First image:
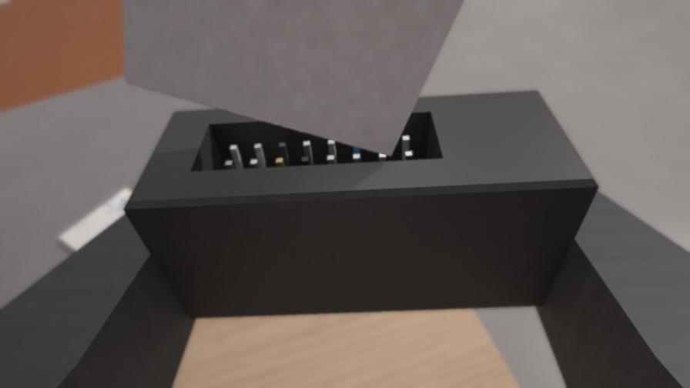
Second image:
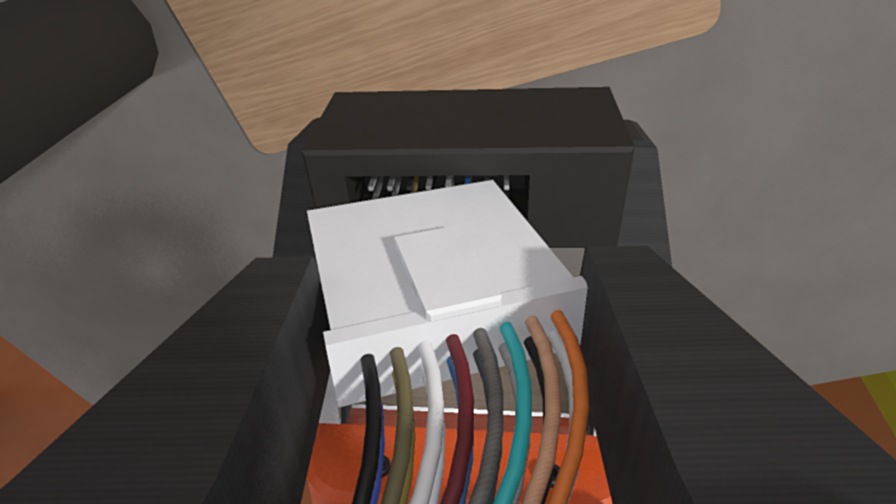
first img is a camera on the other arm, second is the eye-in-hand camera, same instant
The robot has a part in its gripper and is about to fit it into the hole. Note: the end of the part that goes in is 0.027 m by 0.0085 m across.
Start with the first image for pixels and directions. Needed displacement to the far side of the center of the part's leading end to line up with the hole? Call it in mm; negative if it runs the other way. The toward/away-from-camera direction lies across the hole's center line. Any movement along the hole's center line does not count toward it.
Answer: -1.0
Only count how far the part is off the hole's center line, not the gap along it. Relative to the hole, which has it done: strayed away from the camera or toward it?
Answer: away
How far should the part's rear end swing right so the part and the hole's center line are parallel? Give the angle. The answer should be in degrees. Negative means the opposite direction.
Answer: -21.4
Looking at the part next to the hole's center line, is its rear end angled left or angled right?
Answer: right
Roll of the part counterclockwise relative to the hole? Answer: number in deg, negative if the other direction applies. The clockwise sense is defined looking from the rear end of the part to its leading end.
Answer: -1.9
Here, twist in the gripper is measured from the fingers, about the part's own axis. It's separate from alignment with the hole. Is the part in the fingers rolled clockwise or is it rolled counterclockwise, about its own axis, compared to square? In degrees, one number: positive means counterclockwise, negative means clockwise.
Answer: -1.4
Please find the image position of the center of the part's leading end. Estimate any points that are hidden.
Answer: (271, 103)
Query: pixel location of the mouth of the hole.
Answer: (317, 140)
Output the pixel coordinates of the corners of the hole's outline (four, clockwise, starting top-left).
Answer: (209, 124), (430, 111), (443, 158), (190, 171)
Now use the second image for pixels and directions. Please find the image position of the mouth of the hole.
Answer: (437, 201)
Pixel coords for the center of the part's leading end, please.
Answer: (405, 219)
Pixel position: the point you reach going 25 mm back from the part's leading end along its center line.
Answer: (458, 329)
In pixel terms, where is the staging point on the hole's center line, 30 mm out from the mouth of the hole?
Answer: (416, 349)
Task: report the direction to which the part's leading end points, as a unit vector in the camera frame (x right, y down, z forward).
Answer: [-0.30, -0.54, 0.79]
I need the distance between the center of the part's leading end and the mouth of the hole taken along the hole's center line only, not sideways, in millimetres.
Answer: 5.1 mm
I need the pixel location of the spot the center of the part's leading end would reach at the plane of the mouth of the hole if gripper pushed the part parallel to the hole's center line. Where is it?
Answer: (409, 200)
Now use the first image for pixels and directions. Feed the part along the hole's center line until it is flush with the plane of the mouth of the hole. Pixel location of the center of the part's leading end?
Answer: (279, 141)
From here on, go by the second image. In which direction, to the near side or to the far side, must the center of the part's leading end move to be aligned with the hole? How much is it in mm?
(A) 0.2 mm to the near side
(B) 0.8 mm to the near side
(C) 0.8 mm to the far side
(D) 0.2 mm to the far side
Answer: B
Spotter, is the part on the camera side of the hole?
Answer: No
